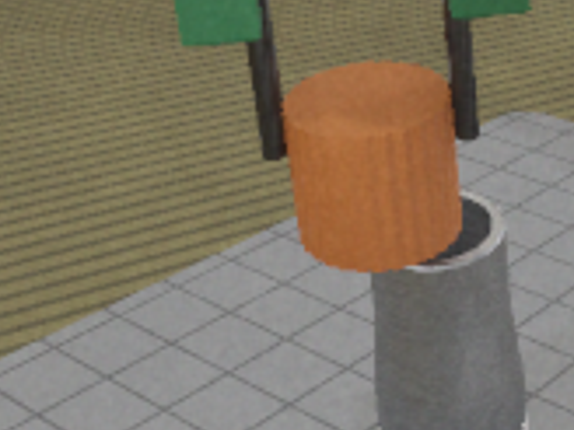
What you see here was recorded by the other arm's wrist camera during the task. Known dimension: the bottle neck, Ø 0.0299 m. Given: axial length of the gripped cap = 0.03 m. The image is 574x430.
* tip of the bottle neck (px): (435, 225)
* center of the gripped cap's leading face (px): (380, 226)
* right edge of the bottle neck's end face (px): (501, 219)
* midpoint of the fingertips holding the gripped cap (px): (370, 136)
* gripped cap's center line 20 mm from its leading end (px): (371, 142)
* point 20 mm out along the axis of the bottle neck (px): (427, 145)
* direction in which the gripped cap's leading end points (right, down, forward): [0.10, 0.92, 0.38]
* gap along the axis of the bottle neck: 2.3 mm
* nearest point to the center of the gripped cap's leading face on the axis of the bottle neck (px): (434, 217)
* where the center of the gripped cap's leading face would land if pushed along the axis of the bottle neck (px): (381, 235)

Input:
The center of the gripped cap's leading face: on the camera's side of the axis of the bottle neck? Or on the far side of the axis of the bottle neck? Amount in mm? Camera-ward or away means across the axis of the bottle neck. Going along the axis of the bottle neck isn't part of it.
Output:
1.3 mm to the camera's side

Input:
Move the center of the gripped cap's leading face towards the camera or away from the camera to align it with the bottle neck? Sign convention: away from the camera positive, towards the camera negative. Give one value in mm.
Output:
1.3

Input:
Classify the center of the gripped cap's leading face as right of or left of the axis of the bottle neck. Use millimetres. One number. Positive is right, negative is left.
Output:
-11.4

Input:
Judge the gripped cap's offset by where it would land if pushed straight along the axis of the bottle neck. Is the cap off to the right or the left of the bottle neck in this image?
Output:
The left

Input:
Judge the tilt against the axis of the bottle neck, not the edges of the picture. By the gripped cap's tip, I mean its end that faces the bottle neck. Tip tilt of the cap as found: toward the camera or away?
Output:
As found, the tip is tilted 3° toward the camera.

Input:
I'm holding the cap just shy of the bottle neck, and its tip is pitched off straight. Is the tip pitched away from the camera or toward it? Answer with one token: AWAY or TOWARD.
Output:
TOWARD

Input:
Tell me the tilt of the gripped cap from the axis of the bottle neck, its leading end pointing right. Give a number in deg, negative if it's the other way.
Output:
0
